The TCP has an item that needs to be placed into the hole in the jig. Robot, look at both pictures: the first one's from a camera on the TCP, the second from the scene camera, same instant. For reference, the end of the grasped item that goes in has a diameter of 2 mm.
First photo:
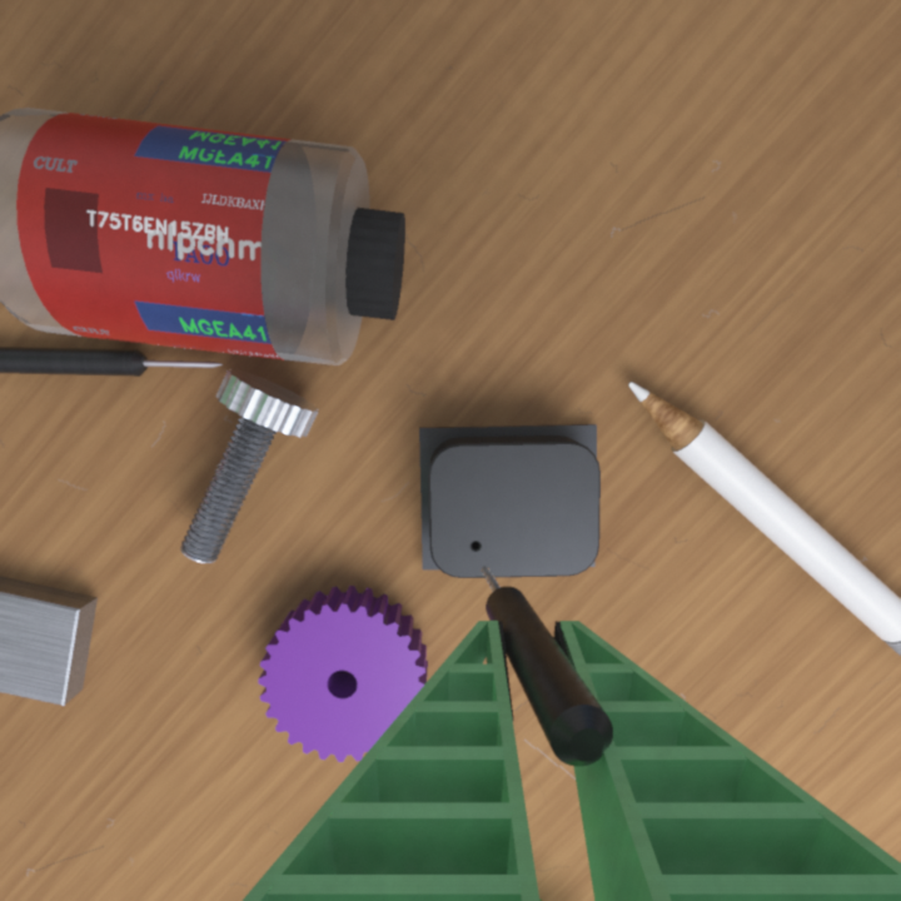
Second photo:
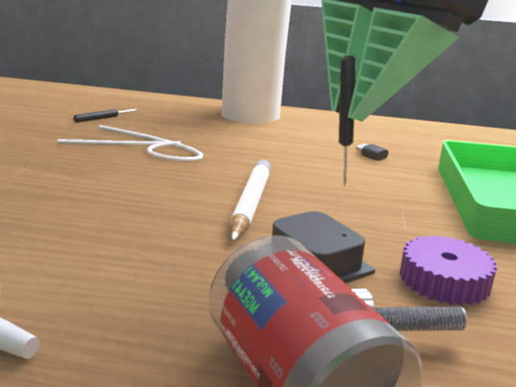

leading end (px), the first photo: [483, 566]
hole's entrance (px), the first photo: [475, 546]
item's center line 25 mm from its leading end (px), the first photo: [504, 603]
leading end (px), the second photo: [344, 186]
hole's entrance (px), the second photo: [343, 235]
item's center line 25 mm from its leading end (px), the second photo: [345, 144]
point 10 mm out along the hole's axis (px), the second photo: [345, 220]
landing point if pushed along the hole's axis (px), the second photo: [338, 236]
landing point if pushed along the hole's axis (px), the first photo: [476, 532]
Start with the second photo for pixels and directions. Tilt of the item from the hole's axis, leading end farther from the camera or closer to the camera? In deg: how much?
4.1° closer
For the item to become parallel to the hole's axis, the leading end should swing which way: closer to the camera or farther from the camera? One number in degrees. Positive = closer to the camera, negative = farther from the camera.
-4.1
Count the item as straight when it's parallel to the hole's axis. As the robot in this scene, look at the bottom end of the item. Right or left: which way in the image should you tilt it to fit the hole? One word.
left
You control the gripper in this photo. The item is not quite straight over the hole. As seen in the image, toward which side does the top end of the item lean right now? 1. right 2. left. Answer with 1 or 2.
2
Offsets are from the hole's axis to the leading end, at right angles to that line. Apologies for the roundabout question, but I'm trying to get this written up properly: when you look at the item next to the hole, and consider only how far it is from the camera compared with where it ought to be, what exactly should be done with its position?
Move it farther from the camera
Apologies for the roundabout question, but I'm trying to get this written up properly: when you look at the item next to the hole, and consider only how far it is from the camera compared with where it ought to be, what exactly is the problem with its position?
It's too close to the camera
